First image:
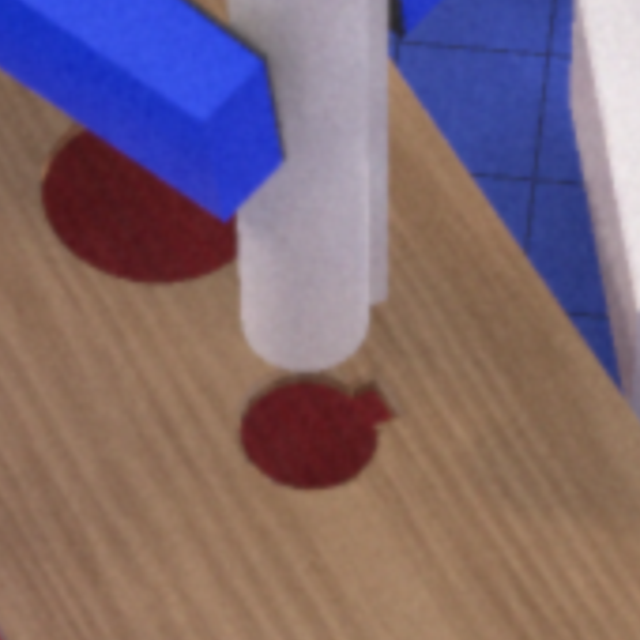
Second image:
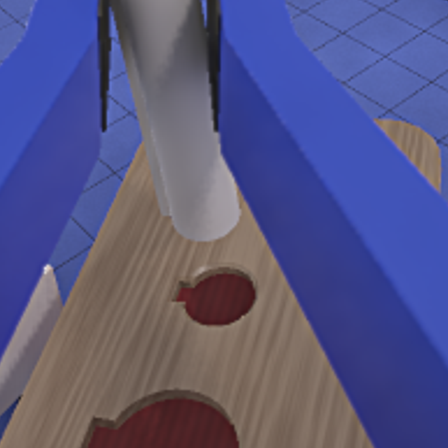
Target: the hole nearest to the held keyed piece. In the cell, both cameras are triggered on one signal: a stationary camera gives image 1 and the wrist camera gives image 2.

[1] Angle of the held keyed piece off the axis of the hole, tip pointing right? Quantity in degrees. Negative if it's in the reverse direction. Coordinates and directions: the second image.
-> -3
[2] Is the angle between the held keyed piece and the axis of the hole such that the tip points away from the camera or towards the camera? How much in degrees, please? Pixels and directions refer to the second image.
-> 3 degrees away
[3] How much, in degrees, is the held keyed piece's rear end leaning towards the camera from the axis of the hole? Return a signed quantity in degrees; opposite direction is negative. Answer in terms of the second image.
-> 3
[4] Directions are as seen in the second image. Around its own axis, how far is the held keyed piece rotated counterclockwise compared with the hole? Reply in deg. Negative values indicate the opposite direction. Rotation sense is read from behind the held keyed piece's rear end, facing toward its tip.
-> -2
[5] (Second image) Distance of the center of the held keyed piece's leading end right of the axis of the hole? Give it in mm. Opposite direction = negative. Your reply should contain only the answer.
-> 1.7
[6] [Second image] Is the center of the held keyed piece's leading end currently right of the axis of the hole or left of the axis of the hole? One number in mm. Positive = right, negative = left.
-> 1.7
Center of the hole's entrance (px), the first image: (309, 427)
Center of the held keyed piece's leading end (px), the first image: (305, 318)
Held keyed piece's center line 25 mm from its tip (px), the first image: (301, 174)
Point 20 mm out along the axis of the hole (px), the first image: (320, 320)
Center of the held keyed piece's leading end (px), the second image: (206, 214)
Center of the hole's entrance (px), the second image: (218, 293)
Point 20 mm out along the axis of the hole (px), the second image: (198, 220)
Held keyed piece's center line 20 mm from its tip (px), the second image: (189, 136)
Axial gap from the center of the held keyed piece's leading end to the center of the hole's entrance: 21.6 mm
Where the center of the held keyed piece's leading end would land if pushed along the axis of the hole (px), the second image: (227, 294)
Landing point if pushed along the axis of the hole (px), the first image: (293, 434)
